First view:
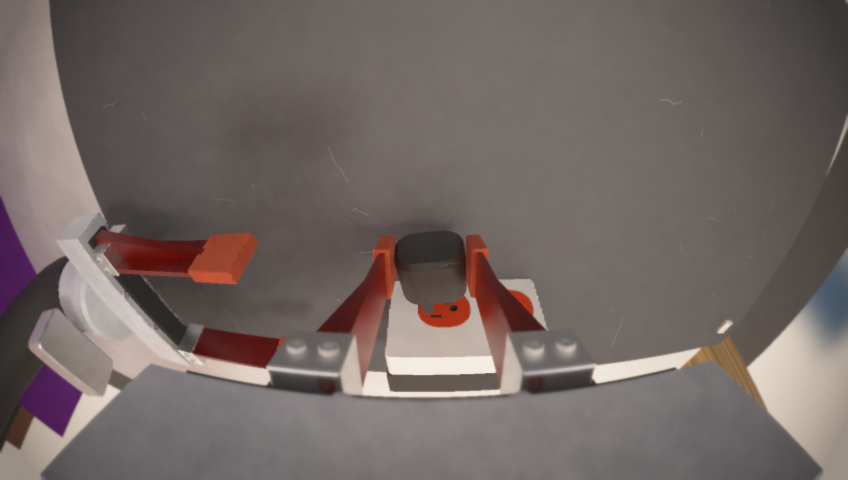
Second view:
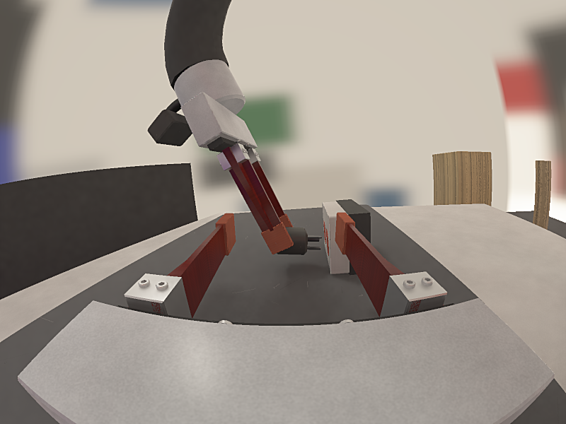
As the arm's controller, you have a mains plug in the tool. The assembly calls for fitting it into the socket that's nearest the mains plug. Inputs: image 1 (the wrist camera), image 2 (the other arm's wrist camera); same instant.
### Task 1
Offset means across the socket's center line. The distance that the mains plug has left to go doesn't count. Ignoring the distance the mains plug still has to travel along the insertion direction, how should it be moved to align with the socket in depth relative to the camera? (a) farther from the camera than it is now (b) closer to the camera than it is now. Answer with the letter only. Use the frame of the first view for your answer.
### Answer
a
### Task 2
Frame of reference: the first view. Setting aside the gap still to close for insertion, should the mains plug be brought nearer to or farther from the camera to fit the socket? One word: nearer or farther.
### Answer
farther
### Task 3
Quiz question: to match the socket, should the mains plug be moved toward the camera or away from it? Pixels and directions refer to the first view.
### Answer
Away from it
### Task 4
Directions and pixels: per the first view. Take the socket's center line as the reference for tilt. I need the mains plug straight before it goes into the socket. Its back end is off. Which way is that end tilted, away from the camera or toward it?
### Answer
Toward the camera.
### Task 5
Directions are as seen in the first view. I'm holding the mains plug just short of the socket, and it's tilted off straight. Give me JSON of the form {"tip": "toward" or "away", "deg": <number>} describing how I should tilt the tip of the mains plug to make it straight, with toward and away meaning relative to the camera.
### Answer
{"tip": "toward", "deg": 7.9}
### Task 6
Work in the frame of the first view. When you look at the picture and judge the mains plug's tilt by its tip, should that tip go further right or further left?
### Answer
The tip should go further left.
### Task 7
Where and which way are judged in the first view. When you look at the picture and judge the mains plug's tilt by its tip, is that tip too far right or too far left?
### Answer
The tip is too far right.
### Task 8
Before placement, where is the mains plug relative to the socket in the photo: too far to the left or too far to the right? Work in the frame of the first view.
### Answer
It's too far to the left.
